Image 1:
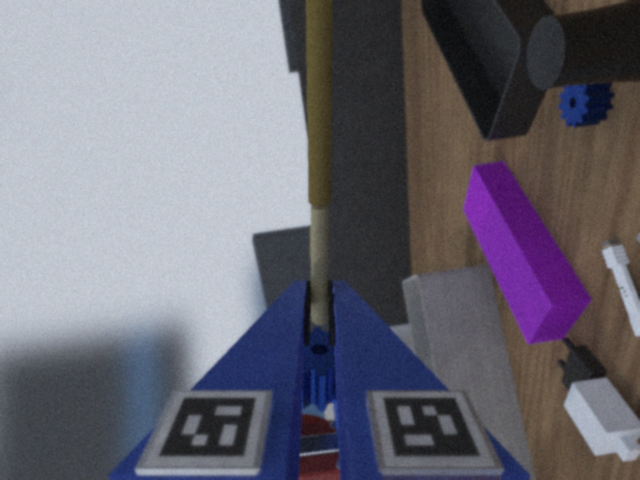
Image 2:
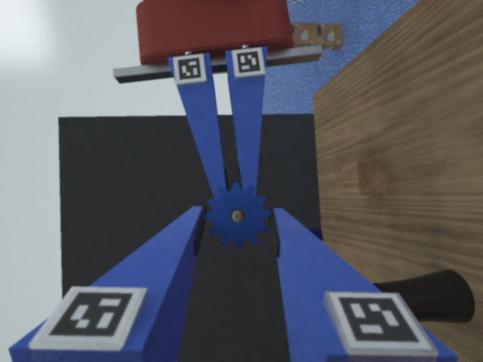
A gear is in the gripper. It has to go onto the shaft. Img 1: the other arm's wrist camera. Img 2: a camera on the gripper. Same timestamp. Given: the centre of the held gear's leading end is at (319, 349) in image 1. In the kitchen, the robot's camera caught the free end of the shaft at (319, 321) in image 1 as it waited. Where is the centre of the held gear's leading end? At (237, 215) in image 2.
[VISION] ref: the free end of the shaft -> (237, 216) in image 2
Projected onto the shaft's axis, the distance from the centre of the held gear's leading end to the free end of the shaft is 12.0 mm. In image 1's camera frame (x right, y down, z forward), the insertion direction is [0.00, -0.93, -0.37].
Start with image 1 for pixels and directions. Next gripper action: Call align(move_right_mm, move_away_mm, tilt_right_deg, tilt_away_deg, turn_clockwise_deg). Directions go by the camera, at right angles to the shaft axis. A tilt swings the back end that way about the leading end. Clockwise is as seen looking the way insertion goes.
align(0.0, 0.0, 0, 0, 0)
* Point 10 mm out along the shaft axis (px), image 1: (319, 344)
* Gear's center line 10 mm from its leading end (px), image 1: (319, 371)
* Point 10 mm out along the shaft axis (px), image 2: (237, 215)
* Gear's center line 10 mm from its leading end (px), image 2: (237, 215)
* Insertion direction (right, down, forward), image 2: [-0.01, 0.12, 0.99]
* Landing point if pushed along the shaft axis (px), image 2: (237, 216)
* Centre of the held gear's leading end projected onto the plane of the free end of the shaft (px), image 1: (319, 321)
